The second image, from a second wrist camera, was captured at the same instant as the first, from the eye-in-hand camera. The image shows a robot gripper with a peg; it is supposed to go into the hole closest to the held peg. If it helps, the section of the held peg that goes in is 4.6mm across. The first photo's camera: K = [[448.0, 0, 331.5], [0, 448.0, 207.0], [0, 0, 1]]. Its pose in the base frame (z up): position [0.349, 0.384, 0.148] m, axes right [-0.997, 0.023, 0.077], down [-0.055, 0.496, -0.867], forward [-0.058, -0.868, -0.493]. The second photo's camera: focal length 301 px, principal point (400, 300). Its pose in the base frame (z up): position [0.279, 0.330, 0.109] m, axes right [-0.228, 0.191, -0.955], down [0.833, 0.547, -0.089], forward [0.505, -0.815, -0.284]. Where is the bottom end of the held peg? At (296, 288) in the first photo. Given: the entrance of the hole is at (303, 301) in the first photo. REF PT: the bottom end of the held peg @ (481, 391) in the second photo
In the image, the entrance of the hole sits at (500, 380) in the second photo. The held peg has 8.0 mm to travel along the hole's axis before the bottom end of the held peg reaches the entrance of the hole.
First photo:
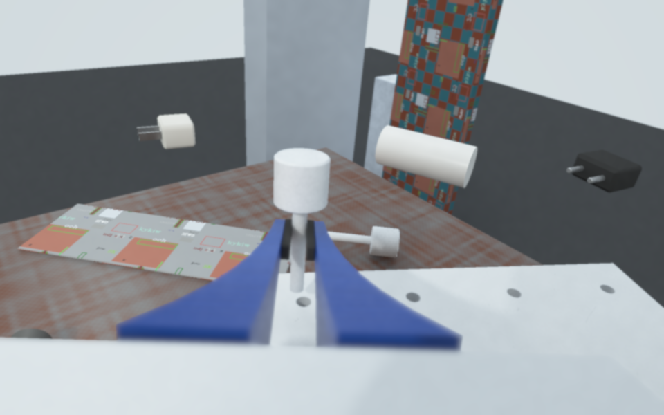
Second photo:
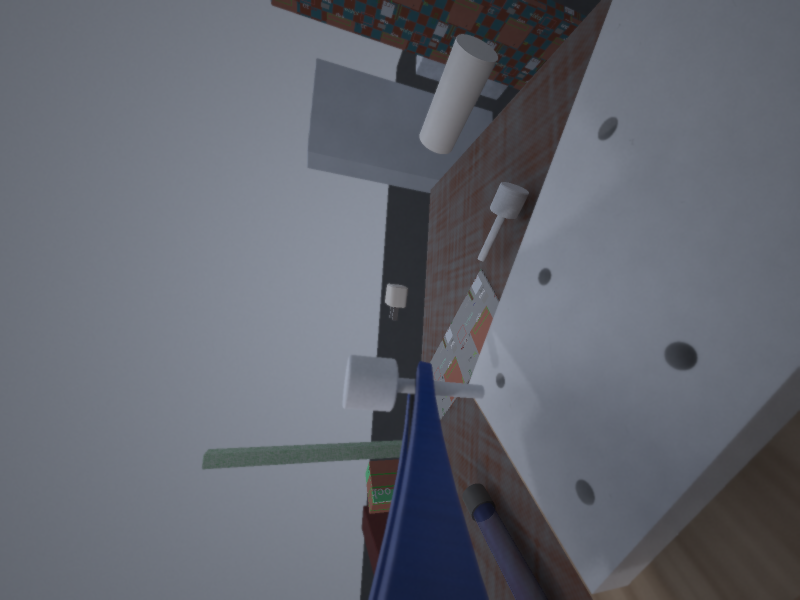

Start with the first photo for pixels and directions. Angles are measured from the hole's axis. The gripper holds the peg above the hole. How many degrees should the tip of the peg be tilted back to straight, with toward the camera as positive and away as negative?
-5°
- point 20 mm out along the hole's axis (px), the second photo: (448, 379)
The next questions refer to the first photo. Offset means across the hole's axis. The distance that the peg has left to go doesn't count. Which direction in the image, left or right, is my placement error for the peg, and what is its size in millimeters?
Left, 2.6 mm
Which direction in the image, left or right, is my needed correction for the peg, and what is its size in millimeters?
Right, 2.6 mm
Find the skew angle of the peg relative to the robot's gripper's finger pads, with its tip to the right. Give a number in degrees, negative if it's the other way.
0
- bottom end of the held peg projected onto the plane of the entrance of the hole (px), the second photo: (501, 391)
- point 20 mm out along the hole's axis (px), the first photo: (306, 254)
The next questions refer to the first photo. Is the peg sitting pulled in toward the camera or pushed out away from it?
Pulled in toward the camera, 2.9 mm.
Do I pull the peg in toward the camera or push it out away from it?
Push it out away from the camera, 2.9 mm.
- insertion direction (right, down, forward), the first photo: [-0.08, 0.87, 0.49]
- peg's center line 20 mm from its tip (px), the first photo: (299, 235)
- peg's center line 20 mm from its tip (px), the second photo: (425, 387)
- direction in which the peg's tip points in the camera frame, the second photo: [0.97, 0.14, 0.20]
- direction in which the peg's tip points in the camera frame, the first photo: [-0.07, 0.91, 0.41]
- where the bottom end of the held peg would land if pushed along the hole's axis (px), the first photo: (295, 307)
